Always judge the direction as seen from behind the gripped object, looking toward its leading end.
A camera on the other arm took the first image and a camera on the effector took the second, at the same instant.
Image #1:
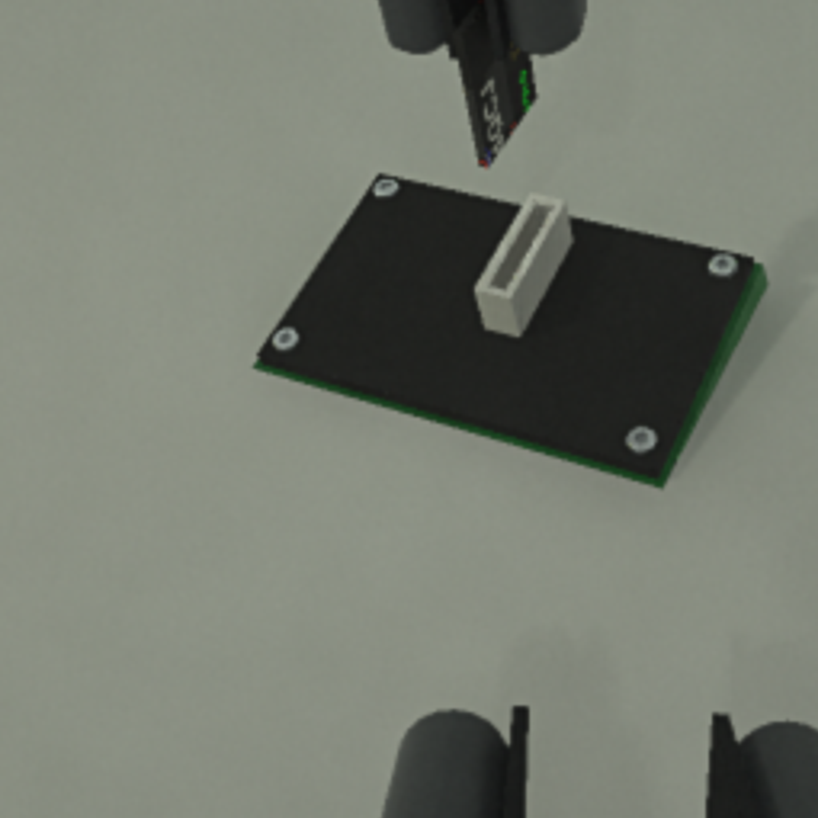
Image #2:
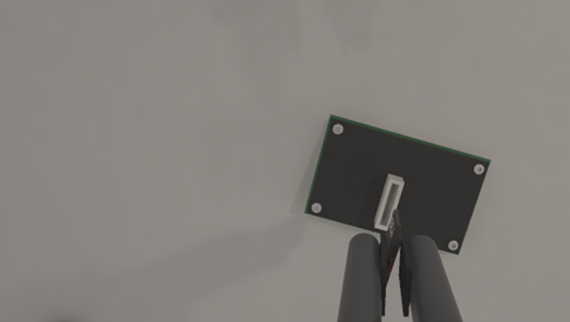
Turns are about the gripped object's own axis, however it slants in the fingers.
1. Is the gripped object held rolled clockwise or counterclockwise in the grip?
Clockwise
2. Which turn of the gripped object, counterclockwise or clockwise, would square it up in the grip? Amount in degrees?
Counterclockwise, 14.4°
